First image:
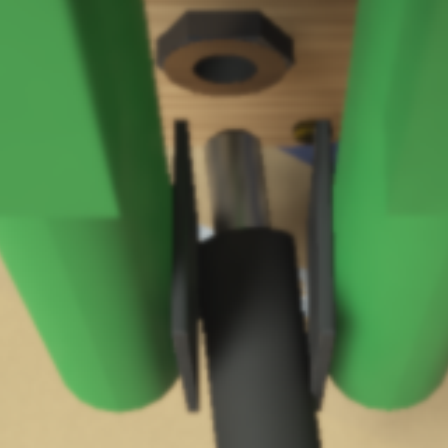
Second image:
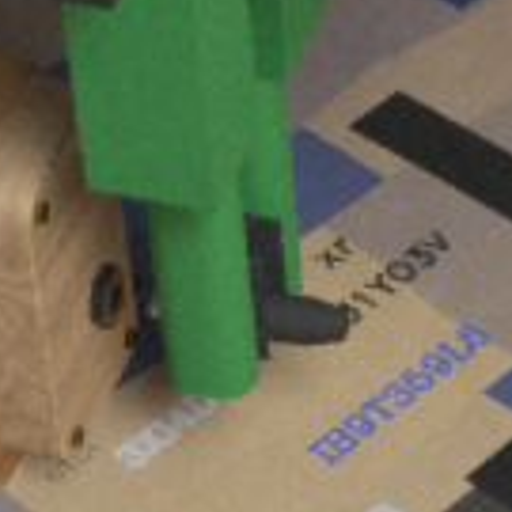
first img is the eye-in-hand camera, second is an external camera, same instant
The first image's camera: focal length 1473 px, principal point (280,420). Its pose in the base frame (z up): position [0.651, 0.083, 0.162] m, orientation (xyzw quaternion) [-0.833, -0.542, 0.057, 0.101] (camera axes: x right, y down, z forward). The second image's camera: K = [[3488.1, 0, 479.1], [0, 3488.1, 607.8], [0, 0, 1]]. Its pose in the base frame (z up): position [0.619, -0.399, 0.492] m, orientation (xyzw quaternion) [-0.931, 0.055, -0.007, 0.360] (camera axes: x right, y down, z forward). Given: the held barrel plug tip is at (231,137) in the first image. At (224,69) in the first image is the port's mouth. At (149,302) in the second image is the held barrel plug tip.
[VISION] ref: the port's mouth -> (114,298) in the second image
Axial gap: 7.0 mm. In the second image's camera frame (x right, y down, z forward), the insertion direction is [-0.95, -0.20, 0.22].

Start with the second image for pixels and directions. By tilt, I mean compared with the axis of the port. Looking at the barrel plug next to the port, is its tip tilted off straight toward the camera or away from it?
Its tip is tilted off toward the camera.
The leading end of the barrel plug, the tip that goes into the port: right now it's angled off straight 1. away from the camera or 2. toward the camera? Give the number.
2
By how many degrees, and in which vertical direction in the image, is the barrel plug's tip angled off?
4° down
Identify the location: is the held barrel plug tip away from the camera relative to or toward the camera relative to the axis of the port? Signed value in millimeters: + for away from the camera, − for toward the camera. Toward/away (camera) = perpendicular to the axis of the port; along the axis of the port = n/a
0
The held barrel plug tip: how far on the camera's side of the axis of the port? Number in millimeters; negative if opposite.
0
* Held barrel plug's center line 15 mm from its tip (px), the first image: (249,286)
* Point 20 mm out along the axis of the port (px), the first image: (225,266)
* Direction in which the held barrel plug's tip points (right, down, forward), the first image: [-0.12, -0.97, 0.23]
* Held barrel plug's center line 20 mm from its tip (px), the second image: (249,314)
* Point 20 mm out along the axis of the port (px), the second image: (211,317)
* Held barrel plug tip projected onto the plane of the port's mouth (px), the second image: (116,296)
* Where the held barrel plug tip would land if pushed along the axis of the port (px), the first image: (230,69)
